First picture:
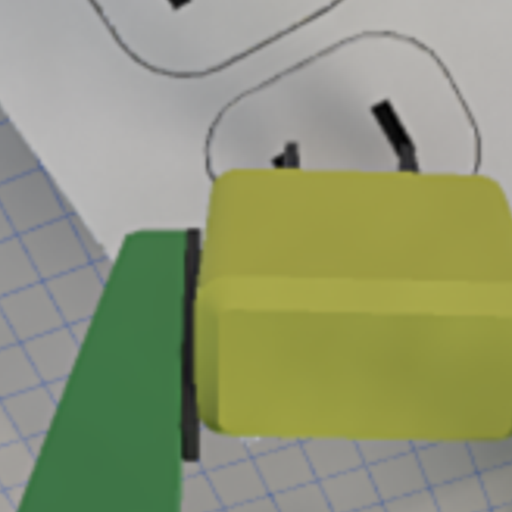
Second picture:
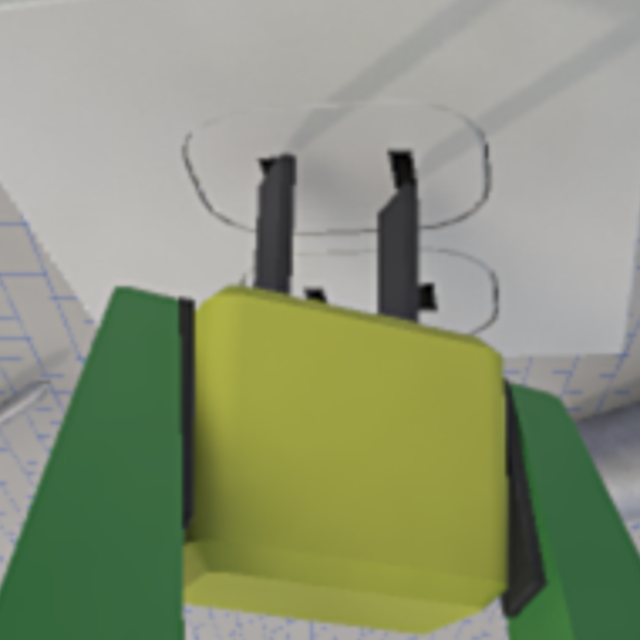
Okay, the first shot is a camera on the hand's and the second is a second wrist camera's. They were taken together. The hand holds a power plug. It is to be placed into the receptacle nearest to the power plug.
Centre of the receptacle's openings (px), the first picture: [343, 154]
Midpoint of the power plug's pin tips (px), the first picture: [347, 168]
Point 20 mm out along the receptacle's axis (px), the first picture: [353, 235]
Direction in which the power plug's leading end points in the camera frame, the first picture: [0.05, -0.51, 0.86]
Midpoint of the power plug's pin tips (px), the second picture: [338, 182]
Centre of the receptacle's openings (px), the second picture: [339, 173]
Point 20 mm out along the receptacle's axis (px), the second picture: [334, 357]
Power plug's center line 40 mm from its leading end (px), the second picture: [327, 584]
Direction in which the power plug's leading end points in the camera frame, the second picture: [0.06, -0.93, 0.36]
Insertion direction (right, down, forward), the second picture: [0.07, -0.93, 0.36]
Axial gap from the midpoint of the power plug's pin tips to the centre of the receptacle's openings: 2 mm
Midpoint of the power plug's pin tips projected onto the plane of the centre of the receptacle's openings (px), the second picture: [338, 167]
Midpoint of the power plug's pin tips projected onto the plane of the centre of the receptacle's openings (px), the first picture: [347, 162]
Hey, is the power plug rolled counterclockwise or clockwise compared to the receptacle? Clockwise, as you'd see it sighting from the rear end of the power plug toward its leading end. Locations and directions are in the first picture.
Clockwise
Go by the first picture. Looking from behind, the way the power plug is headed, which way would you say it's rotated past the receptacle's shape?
Clockwise.
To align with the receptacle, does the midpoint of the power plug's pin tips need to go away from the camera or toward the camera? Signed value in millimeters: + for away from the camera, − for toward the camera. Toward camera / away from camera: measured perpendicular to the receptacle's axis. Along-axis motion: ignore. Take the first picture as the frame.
-1
